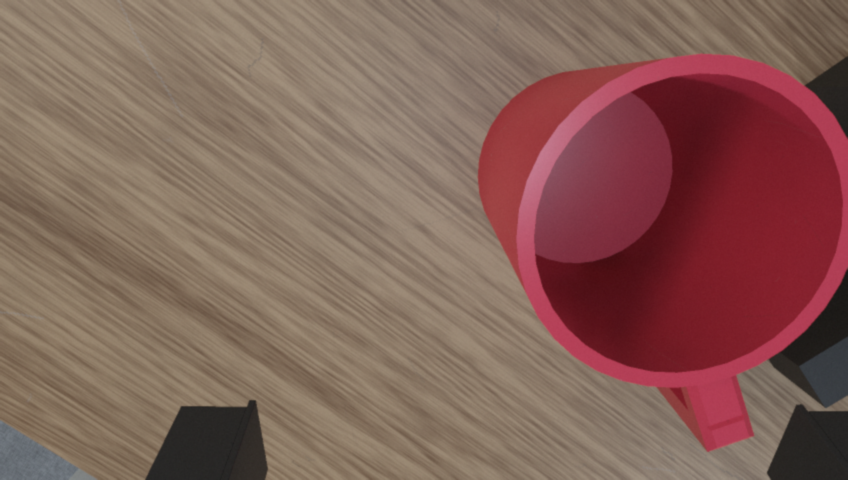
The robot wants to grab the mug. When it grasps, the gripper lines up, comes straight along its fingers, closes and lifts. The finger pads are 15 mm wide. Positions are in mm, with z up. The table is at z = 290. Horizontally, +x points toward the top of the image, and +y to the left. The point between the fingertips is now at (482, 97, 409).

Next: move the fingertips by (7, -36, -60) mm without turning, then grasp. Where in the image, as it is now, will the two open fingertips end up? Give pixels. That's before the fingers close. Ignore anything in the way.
(468, 276) and (787, 279)

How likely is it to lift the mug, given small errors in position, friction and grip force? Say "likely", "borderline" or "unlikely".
likely

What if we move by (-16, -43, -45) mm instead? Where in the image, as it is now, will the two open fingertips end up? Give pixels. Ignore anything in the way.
(500, 387) and (841, 390)

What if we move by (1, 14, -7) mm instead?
(189, 407) and (673, 411)

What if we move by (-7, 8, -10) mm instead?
(233, 438) and (695, 441)

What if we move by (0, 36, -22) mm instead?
(103, 370) and (523, 373)
